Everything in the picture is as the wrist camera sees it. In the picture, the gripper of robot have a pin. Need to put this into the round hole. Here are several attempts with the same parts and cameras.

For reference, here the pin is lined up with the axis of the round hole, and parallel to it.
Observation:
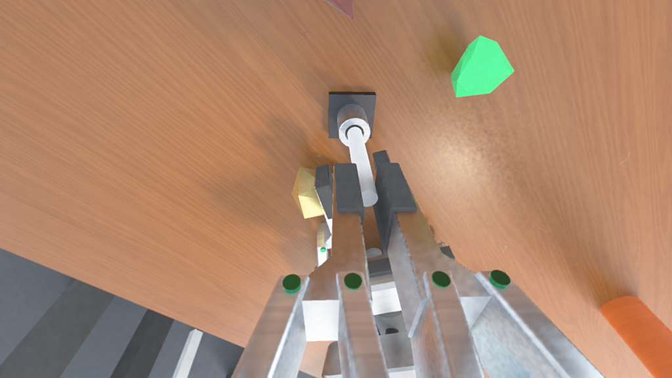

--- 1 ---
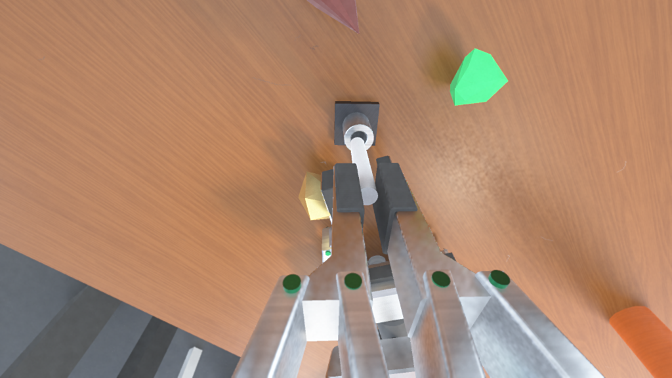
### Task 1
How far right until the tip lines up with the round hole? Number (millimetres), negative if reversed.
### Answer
1.8
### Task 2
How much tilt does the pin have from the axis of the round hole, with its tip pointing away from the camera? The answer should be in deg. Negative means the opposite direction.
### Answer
4
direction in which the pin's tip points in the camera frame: [0.00, -0.50, 0.87]

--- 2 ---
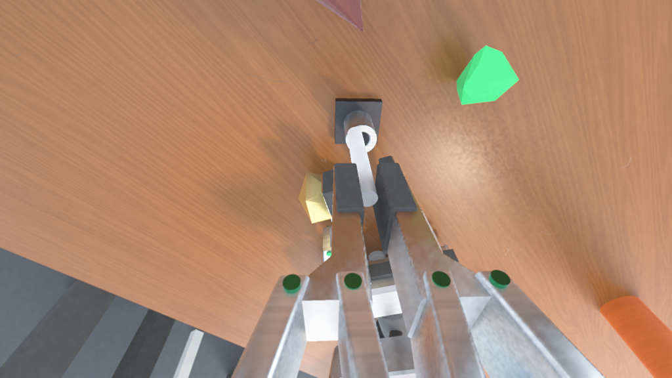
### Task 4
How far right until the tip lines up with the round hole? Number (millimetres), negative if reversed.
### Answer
3.3
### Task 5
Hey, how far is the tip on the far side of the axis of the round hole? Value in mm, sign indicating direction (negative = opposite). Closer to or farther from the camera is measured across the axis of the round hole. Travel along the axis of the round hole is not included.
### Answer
-5.5
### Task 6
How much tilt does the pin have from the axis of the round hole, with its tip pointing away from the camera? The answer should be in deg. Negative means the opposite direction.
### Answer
0
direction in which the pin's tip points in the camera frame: [-0.03, -0.60, 0.80]
